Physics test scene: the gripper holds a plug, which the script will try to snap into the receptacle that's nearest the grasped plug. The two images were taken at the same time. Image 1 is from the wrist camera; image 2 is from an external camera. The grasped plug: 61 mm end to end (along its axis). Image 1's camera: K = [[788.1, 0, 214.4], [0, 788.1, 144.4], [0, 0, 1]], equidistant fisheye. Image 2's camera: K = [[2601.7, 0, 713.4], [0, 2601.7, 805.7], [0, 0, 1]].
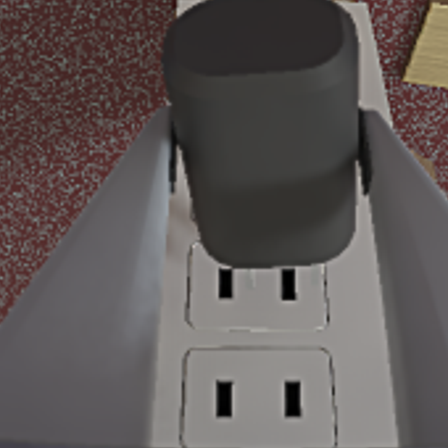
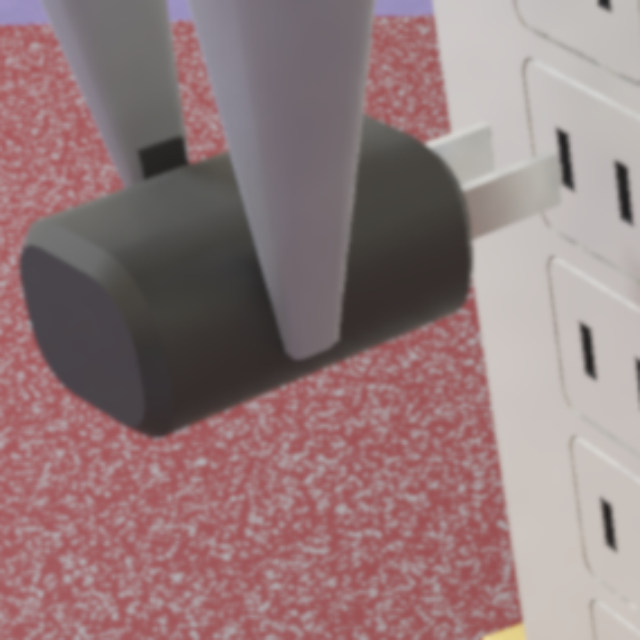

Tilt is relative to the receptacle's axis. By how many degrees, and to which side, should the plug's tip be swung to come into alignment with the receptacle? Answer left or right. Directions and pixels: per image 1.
6.4 degrees, left
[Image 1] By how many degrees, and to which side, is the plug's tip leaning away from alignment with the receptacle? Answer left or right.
6.4 degrees, right
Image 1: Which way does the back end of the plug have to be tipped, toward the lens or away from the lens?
Away from the lens
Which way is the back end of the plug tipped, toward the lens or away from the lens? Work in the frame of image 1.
Toward the lens
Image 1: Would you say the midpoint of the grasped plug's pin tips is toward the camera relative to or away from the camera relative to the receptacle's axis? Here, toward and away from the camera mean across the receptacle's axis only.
toward
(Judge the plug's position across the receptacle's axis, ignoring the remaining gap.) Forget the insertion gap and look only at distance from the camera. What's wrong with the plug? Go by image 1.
Too close to the camera.
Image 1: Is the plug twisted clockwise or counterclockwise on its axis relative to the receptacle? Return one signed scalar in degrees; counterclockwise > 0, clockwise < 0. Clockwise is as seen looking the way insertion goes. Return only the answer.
0.0
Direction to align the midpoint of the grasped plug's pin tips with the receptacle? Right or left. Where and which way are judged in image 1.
left
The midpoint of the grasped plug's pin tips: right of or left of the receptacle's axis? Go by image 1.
right
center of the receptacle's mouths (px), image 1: (257, 283)
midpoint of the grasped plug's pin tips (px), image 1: (282, 275)
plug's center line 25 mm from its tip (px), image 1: (274, 196)
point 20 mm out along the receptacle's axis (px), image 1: (261, 222)
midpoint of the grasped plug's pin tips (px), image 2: (524, 161)
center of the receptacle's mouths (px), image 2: (594, 176)
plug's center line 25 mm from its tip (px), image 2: (354, 228)
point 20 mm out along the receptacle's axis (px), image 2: (452, 229)
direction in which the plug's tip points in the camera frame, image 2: [0.74, -0.43, 0.52]
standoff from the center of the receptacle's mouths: 6.7 mm
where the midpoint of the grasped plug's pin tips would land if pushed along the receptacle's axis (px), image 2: (570, 144)
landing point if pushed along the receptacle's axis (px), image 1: (280, 294)
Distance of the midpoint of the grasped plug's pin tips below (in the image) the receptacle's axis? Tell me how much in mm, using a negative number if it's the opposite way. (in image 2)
-4.4
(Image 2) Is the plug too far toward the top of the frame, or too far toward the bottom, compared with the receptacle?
Too far toward the top
